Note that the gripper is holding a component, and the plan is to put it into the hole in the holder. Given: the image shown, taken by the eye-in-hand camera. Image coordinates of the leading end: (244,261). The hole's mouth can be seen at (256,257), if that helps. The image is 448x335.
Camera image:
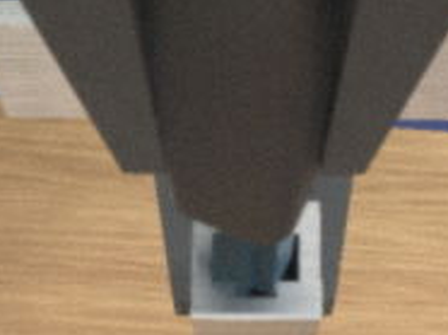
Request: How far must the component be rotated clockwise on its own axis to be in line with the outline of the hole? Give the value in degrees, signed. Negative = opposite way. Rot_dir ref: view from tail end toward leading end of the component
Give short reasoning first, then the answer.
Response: Across its leading end, its midline runs from (206,245) to (282,276)
Matched to the hole, that would run from (202,260) to (285,261)
So it's rolled about 23° clockwise
=> -23

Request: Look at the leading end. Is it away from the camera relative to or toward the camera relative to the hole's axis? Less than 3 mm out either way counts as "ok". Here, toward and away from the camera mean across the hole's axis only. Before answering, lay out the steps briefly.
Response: Leading end at (244,261), hole at (256,257)
Gap along the axis ≈ 0.2 mm
Pushed straight in, it lands at (244,261)
Its miss has a component of 4.2 px toward the camera
Scale that way ≈ 6.68 px/mm
Offset = 4.2 / 6.68 = 0.6 mm
=> ok

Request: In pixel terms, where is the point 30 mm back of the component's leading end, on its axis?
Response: (243,70)

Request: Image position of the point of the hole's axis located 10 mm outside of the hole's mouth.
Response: (257,211)

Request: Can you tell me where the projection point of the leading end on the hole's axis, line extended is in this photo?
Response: (256,257)
